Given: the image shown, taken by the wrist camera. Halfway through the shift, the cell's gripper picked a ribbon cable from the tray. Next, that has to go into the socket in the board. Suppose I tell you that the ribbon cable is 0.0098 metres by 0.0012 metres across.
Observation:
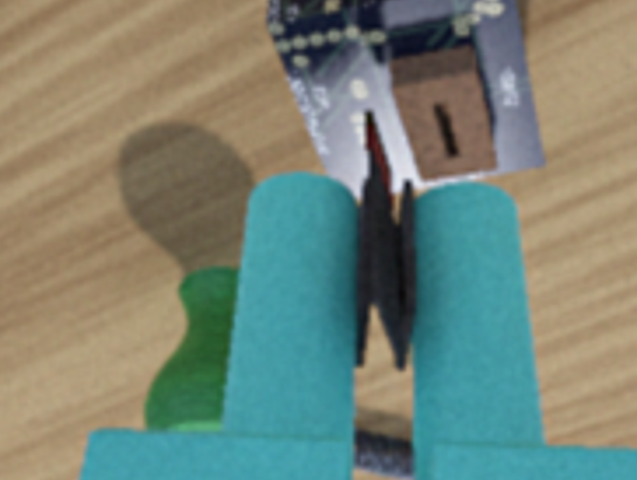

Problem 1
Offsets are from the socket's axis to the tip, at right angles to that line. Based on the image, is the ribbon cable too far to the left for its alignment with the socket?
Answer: Yes

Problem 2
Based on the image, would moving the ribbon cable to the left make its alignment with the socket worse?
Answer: Yes

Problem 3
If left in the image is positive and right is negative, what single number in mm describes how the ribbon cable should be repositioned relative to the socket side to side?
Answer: -9.2 mm

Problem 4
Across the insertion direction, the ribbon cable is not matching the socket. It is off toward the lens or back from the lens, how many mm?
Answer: Toward the lens, 1.7 mm.

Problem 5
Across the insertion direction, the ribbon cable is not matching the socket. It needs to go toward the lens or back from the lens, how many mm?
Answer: Back from the lens, 1.7 mm.

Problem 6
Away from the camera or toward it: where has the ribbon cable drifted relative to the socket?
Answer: Toward it

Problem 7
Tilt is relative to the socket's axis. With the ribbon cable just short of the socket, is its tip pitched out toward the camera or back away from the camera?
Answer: Back away from the camera

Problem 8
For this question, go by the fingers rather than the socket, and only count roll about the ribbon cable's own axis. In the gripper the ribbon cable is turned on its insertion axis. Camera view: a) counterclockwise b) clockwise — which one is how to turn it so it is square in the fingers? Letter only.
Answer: b

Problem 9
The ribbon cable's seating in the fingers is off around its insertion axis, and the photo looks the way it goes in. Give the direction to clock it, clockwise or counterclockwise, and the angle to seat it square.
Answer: clockwise, 21°

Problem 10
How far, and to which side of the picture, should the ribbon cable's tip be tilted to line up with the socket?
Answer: 2° to the right
